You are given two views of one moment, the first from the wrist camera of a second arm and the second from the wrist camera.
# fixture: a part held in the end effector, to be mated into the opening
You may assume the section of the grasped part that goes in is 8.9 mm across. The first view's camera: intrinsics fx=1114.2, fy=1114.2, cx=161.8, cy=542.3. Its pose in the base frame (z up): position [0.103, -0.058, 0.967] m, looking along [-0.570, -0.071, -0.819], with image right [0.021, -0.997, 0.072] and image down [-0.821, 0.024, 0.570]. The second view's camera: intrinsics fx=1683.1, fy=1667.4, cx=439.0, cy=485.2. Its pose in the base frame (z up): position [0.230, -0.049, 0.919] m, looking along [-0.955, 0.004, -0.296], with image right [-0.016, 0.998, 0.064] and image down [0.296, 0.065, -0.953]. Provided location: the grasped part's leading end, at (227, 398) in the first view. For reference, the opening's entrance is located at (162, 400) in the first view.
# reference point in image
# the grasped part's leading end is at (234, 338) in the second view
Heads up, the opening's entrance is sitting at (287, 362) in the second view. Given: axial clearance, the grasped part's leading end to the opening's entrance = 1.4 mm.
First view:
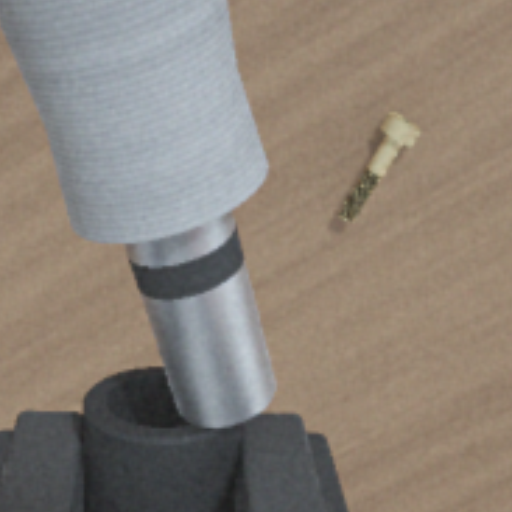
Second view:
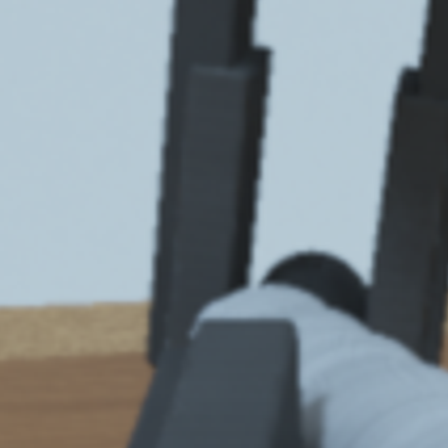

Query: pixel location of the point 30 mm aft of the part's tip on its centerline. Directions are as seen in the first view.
(128, 55)
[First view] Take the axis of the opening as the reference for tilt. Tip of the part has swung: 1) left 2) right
2
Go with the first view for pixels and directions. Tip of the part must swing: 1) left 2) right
1
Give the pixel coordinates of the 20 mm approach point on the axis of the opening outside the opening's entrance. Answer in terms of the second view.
(265, 408)
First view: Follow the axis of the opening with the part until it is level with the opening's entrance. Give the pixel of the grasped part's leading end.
(226, 413)
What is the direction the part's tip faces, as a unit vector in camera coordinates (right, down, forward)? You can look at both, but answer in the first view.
[0.27, 0.73, 0.63]
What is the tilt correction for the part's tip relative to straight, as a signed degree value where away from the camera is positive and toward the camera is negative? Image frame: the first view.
-6°
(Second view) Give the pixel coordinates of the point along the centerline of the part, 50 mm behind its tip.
(347, 432)
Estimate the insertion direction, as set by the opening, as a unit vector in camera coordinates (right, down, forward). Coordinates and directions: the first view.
[-0.02, 0.82, 0.58]
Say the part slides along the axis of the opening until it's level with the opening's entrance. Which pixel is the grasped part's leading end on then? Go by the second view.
(235, 335)
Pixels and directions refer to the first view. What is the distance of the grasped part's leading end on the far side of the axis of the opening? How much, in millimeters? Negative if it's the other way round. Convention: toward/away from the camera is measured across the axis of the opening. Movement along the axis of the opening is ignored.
-2
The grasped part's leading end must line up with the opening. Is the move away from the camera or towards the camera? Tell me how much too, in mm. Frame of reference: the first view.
away, 2 mm
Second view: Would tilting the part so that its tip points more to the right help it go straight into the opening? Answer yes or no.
yes
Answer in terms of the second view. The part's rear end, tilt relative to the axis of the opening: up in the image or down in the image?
up
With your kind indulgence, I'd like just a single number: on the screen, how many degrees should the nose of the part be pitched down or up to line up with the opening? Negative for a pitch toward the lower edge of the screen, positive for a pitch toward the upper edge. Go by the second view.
+3°
